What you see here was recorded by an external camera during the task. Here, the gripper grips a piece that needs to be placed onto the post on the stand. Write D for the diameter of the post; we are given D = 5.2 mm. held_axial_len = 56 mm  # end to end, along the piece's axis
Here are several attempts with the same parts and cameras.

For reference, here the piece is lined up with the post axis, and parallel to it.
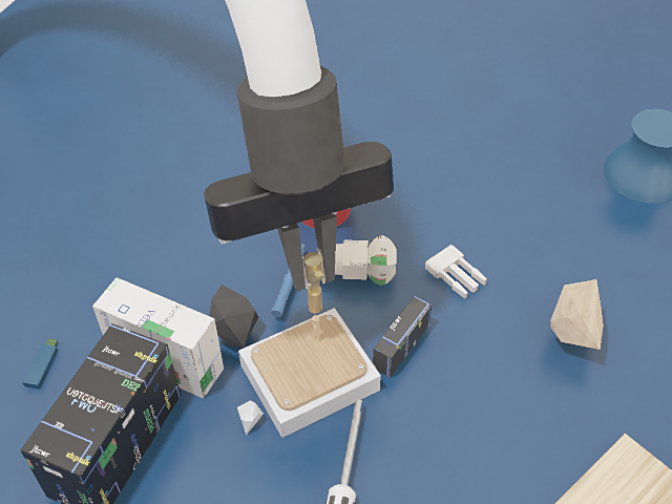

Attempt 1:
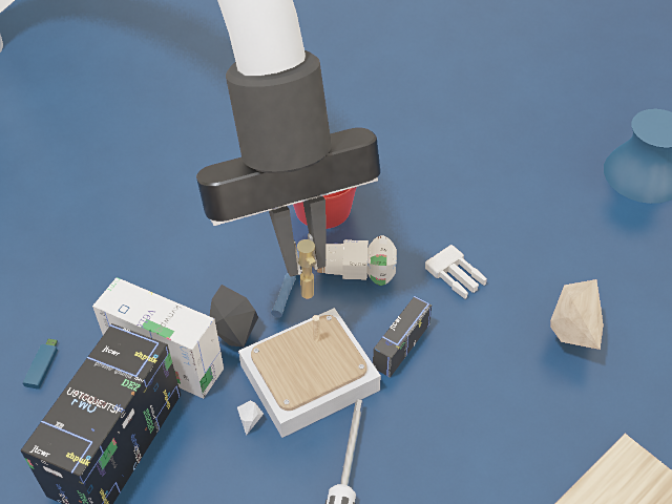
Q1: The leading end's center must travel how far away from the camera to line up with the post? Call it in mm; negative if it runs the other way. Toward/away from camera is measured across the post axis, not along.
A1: -19.3
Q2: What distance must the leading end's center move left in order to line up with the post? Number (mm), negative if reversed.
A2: -5.2
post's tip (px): x=315, y=318
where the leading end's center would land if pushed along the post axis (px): x=307, y=297
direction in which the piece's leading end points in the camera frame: [0.00, 0.63, 0.78]
